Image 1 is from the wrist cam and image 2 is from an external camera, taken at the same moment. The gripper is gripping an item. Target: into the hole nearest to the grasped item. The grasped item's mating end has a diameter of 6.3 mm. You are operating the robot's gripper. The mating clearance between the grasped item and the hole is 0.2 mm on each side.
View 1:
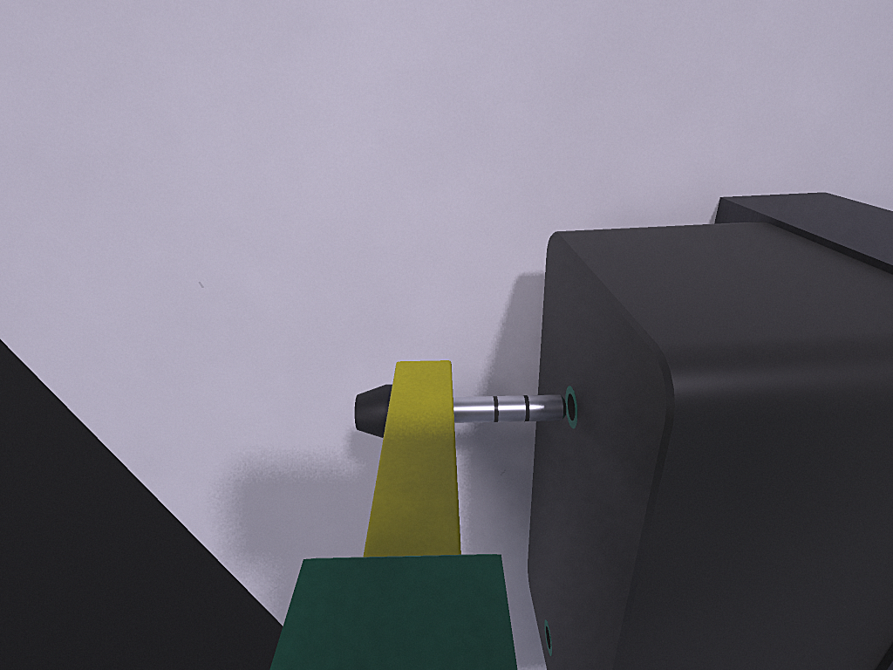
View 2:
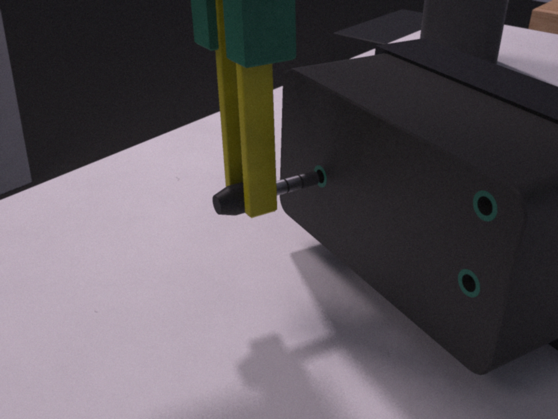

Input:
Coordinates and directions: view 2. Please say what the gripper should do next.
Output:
It's lined up and straight, so push it straight in.
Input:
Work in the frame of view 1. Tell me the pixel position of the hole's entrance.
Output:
[571, 407]
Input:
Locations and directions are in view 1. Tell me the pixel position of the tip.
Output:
[564, 407]
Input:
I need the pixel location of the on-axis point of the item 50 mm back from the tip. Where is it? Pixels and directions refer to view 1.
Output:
[360, 412]
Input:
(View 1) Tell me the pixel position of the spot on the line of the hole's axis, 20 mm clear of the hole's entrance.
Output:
[490, 411]
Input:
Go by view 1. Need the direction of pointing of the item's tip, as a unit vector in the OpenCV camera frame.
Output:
[1.00, -0.02, 0.01]
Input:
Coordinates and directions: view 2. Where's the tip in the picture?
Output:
[317, 177]
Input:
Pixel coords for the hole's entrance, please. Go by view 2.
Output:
[320, 176]
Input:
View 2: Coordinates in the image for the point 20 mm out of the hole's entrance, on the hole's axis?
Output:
[283, 185]
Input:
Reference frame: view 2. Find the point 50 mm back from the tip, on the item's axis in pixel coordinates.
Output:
[218, 204]
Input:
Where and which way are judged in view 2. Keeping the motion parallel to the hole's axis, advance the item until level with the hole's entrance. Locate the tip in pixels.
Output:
[320, 176]
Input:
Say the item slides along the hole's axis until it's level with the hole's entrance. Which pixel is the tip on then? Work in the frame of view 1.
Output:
[571, 407]
